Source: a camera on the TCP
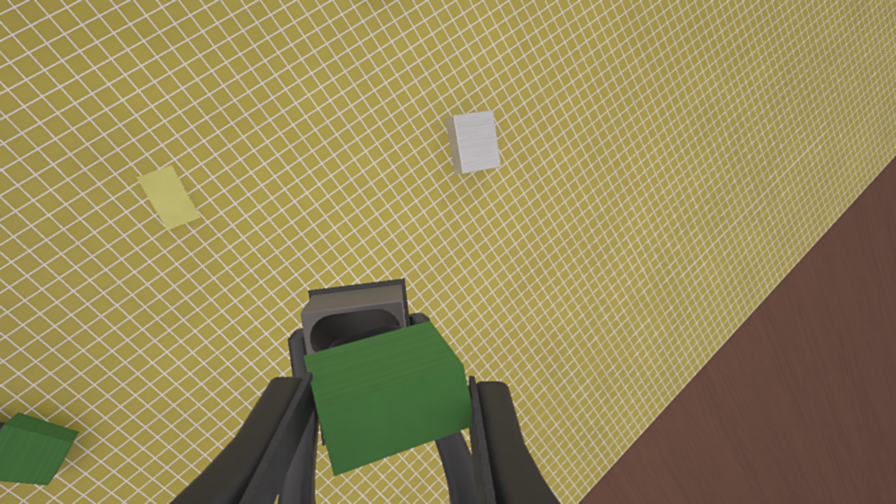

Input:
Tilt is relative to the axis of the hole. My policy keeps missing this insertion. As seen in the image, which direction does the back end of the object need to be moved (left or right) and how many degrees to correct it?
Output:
Left, 9 degrees
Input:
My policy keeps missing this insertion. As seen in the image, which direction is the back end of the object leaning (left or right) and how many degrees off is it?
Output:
Right, 9 degrees
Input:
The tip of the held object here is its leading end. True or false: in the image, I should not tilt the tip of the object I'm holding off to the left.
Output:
True
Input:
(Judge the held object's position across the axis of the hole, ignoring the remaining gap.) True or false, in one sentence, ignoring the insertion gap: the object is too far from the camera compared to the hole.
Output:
True, it is too far from the camera.
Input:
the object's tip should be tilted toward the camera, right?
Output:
yes
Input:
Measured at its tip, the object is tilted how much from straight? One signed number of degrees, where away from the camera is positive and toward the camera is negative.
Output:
+8°
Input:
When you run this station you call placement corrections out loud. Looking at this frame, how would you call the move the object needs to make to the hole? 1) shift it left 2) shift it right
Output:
1
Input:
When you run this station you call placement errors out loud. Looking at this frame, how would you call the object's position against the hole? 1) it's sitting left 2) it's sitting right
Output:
2
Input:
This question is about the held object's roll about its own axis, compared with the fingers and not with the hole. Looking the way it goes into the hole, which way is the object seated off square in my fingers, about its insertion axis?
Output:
Counterclockwise
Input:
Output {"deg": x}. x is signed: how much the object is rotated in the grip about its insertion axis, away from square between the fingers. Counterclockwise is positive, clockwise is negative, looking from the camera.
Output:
{"deg": 14}
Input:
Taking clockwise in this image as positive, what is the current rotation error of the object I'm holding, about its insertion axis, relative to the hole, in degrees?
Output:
-5°
